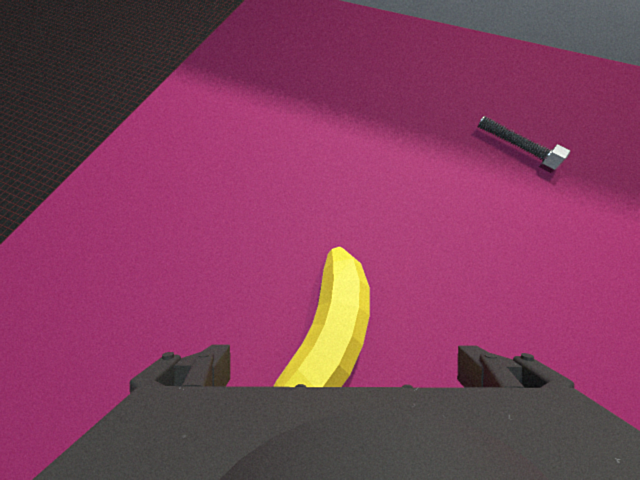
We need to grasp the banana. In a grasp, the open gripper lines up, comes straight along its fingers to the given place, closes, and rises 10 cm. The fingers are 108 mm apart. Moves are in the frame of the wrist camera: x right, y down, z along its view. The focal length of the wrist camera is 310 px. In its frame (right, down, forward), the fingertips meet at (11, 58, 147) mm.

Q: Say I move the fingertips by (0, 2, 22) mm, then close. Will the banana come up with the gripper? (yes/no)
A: no

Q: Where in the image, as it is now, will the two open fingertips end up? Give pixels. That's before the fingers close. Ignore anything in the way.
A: (241, 349) and (439, 350)

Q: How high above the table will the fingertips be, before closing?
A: 40 mm
